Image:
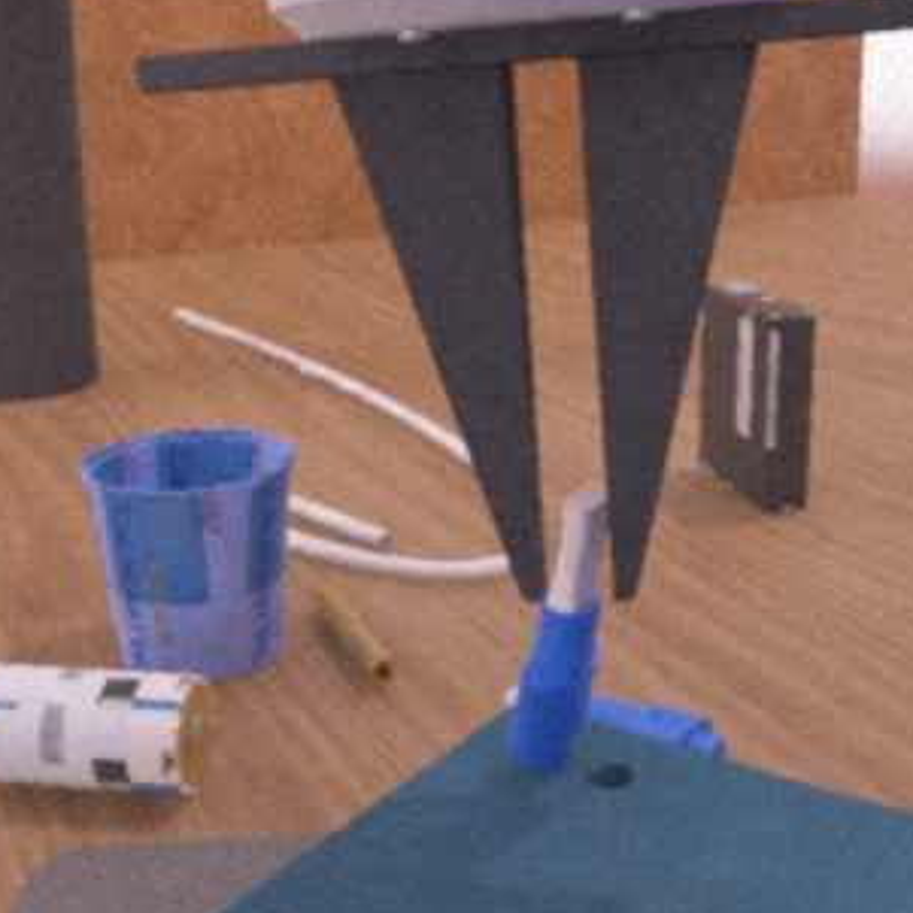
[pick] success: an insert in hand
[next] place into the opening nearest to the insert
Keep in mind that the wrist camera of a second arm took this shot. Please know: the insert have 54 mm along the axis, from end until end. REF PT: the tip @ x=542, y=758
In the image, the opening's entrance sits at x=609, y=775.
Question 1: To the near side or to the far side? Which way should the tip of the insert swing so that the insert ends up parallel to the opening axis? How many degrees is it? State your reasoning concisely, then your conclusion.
If it were straight, the insert would be seen about 61° from end-on
It's seen about 54° from end-on
Its upper end leans 61 - 54 = 7° to the near side, so its tip points to the far side
=> near side, 7 degrees

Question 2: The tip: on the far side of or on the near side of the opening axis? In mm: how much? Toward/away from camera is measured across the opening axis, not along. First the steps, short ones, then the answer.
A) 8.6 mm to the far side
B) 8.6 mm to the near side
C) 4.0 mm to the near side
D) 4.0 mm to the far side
Tip at x=542, y=758, opening at x=609, y=775
Gap along the axis ≈ 1.0 mm
Pushed straight in, it lands at x=542, y=762
Its miss has a component of 11.1 px to the far side
Scale that way ≈ 2.8 px/mm
Offset = 11.1 / 2.8 = 4.0 mm
=> D

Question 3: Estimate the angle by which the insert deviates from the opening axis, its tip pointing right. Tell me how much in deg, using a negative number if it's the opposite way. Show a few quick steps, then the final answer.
Tip at x=542, y=758
50 mm back along its center line: x=587, y=516
If it were straight, that would be at x=541, y=500
The difference has a component of 47.0 px right
At about 5.83 px/mm, that's 47.0 / 5.83 = 8.1 mm
Its upper end leans asin(8.1 / 50) = 9° that way, so its tip points left
=> -9

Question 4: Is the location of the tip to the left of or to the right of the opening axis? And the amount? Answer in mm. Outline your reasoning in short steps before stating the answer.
Tip at x=542, y=758, opening at x=609, y=775
Gap along the axis ≈ 1.0 mm
Pushed straight in, it lands at x=542, y=762
Its miss has a component of 66.1 px left
Scale that way ≈ 5.51 px/mm
Offset = 66.1 / 5.51 = 12.0 mm
=> left, 12.0 mm
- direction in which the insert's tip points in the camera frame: [-0.14, 0.91, 0.39]
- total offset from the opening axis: 12.6 mm
